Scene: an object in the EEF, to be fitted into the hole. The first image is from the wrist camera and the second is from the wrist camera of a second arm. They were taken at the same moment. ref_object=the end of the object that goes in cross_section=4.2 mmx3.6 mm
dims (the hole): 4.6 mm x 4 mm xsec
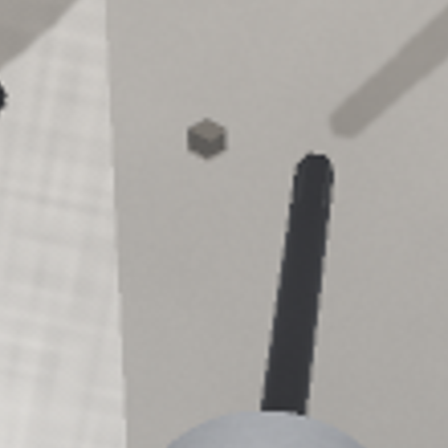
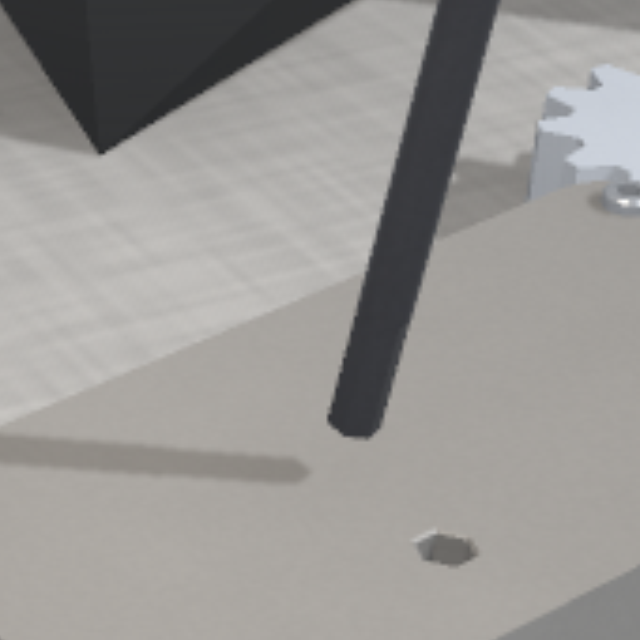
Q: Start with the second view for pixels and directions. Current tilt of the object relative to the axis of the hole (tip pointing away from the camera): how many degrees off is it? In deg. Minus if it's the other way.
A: -2
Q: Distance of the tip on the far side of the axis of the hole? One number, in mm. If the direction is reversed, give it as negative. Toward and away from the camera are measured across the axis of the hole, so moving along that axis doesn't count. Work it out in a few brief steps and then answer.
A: The second view: tip at (352, 427), hole at (445, 547)
The first view: tip at (315, 167), hole at (207, 139)
Let g be the gap along the axis, d the offset away from the second view's camera, and s the offset to the right in the second view
s ≈ -8.0 mm
In the second view it looks 8.1 mm out along the axis: 0.84 g + 0.55 d + 0.01 s = 8.1
In the first view it looks 11.6 mm across the axis (right is positive): 0.73 d - 0.69 s = 11.6
Solving: g = 4.3 mm, d = 8.3 mm
Final answer: 8.3
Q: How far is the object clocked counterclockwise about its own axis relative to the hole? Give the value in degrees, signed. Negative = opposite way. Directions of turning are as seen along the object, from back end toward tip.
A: 20
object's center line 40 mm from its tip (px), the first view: (285, 395)
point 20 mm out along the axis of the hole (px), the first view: (199, 221)
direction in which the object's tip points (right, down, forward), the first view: [0.09, -0.62, 0.78]
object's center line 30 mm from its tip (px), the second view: (451, 66)
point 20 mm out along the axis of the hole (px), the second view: (480, 313)
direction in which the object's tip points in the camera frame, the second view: [-0.13, 0.79, 0.60]
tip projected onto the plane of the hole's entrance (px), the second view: (347, 474)
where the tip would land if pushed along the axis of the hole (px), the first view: (315, 151)
